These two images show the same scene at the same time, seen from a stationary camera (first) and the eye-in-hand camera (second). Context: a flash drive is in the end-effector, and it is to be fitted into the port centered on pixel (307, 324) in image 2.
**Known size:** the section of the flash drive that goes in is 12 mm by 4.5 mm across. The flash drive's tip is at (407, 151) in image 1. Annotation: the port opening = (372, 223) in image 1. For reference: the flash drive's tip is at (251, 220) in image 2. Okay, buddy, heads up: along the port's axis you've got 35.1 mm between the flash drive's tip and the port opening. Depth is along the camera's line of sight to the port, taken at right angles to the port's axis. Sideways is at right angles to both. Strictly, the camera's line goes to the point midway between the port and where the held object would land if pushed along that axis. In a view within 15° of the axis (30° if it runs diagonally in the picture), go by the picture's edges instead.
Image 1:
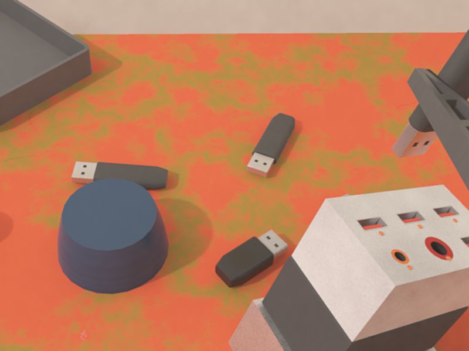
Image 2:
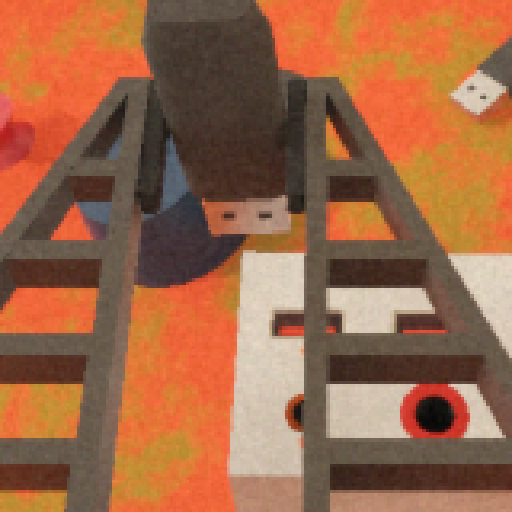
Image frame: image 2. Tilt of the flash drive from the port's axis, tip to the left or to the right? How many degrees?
right, 4 degrees

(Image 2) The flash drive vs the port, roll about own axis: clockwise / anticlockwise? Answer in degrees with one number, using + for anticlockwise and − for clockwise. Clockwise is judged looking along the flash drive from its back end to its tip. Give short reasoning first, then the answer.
Across its tip, its midline runs from (212, 222) to (291, 219)
Matched to the port, that would run from (212, 221) to (291, 220)
So it's rolled about 1° anticlockwise
=> 1

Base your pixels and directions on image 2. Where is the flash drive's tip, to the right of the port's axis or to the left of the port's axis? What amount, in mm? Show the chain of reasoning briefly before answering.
Tip at (251, 220), port at (307, 324)
Gap along the axis ≈ 35.1 mm
Pushed straight in, it lands at (262, 326)
Its miss has a component of 45.3 px to the left
Scale that way ≈ 5.66 px/mm
Offset = 45.3 / 5.66 = 8.0 mm
=> left, 8.0 mm

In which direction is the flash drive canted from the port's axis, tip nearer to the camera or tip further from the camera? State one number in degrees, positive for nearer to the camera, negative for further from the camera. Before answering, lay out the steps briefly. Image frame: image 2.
If it were straight, the flash drive would be seen about 32° from end-on
It's seen about 29° from end-on
Its back end leans 32 - 29 = 3° nearer to the camera, so its tip points further from the camera
=> -3

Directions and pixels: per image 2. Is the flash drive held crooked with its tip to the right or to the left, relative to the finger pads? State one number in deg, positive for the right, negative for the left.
4
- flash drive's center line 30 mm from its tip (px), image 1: (459, 78)
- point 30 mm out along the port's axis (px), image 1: (414, 161)
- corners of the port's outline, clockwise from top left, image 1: (356, 220), (379, 217), (387, 226), (364, 230)
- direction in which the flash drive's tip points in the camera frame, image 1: [-0.33, 0.69, 0.64]
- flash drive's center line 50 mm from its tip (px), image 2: (200, 7)
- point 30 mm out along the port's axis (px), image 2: (305, 236)
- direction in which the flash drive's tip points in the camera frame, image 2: [0.06, 0.55, 0.83]
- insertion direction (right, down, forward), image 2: [0.00, 0.60, 0.80]
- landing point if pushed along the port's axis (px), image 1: (357, 226)

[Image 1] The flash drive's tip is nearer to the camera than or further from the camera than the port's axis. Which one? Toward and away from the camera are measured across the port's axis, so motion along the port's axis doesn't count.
nearer
